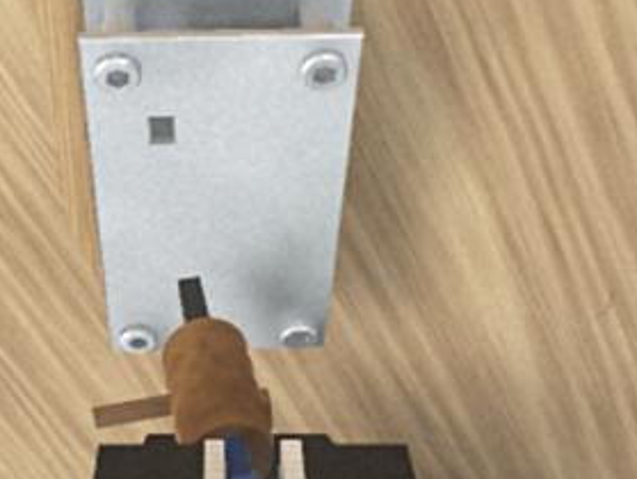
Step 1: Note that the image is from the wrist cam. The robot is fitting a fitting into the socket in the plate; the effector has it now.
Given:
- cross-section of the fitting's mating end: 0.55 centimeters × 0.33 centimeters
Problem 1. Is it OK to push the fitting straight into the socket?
No. Tilt the fitting's tail end 7 deg to the left and 11 deg away from the viewer, pivoting on its leading end. Roll it 4 deg clockwise, as seen from its tail end. Shift the fitting 4 mm to the left and 6 mm toward the viewer. Then push it straight in.
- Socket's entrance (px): (162, 131)
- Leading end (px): (190, 291)
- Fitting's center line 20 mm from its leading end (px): (212, 389)
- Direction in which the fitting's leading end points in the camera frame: [-0.16, -0.59, 0.79]
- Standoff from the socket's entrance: 27 mm
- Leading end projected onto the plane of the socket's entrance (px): (187, 160)
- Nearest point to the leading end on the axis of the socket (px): (162, 263)
